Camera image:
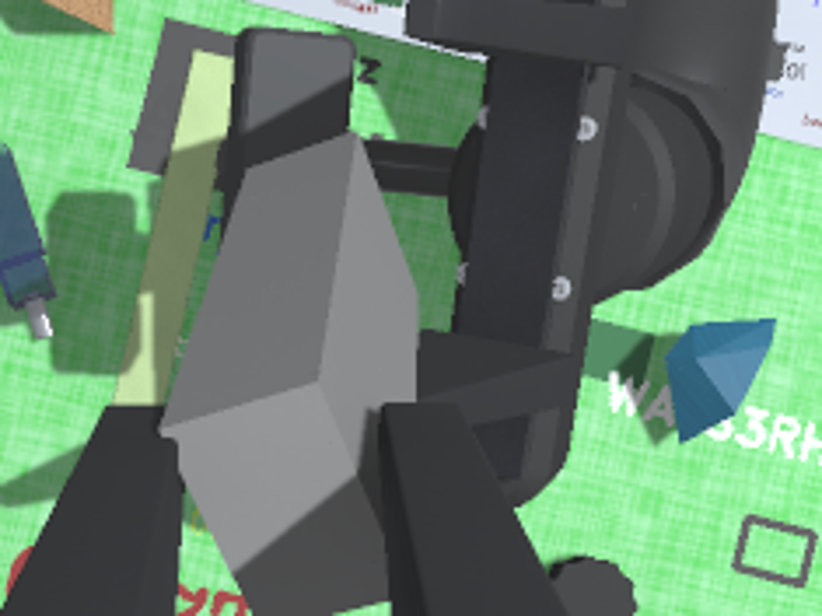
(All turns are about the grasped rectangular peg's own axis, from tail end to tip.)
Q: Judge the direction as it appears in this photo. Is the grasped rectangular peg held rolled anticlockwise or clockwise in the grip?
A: anticlockwise
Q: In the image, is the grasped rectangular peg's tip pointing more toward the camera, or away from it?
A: away
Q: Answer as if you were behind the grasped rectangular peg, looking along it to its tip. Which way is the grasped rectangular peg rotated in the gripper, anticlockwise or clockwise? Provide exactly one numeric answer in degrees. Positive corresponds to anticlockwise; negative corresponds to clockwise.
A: +21
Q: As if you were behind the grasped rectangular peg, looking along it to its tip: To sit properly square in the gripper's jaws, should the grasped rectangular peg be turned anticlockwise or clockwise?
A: clockwise
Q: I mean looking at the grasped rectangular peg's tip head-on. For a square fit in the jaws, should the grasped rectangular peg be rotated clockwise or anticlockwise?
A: anticlockwise
